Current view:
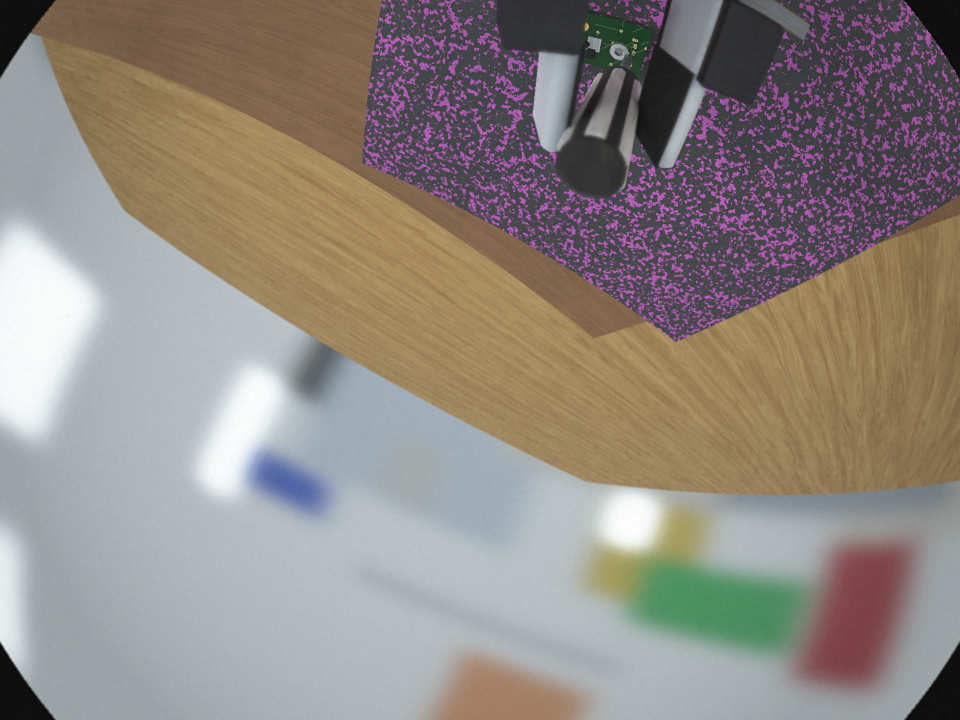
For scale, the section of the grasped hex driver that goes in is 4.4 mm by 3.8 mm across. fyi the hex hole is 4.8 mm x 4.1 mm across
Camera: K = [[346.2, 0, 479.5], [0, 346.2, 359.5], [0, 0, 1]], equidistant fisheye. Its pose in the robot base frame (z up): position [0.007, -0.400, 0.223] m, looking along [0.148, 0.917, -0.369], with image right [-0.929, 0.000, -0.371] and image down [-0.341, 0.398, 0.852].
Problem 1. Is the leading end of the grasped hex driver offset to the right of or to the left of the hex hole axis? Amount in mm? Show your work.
Tip at x=628, y=57, hex hole at x=618, y=52
Gap along the axis ≈ 3.7 mm
Pushed straight in, it lands at x=628, y=56
Its miss has a component of 10.3 px right
Scale that way ≈ 1.99 px/mm
Offset = 10.3 / 1.99 = 5.2 mm
Answer: 5.2 mm right

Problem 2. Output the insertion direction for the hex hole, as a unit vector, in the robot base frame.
[0.00, 0.00, -1.00]

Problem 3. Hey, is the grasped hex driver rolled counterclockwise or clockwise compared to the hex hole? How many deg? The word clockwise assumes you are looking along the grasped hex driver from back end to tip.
Can't tell exactly from this view: somewhere between 25° clockwise and 7° counterclockwise. I'd look again from closer, or from another side.

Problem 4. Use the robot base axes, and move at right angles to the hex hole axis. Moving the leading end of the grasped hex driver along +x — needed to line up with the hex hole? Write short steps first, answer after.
Move right ≈ -5.2 mm, along [-1.00, 0.00, 0.00]
Move toward the bottom of the picture ≈ -0.5 mm, along [0.00, 1.00, 0.00]
x: -5.2 × -1.0 + -0.5 × 0.0 = 5.2 mm
Answer: Yes

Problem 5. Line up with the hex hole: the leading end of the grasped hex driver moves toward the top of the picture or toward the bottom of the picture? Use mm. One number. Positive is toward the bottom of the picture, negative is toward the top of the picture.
-0.5

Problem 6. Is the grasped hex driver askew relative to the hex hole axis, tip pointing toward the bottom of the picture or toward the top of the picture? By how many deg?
0°

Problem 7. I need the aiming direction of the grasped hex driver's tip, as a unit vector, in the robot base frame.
[-0.01, 0.00, -1.00]

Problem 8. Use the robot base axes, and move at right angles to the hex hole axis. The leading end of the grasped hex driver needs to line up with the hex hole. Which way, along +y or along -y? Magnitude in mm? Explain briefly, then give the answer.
Move right ≈ -5.2 mm, along [-1.00, 0.00, 0.00]
Move toward the bottom of the picture ≈ -0.5 mm, along [0.00, 1.00, 0.00]
y: -5.2 × 0.0 + -0.5 × 1.0 = -0.5 mm
Answer: 0.5 mm -y

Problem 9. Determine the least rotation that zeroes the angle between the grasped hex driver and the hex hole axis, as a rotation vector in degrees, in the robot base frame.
[0, -1, 0]

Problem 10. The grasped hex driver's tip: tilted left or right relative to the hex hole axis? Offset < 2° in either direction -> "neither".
neither
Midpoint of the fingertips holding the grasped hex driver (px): x=601, y=138
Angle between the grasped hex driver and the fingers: 90°
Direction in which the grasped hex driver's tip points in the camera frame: [0.38, -0.85, 0.37]
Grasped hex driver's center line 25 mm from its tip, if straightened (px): x=625, y=68
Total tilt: 1°
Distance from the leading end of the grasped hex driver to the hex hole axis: 5.2 mm
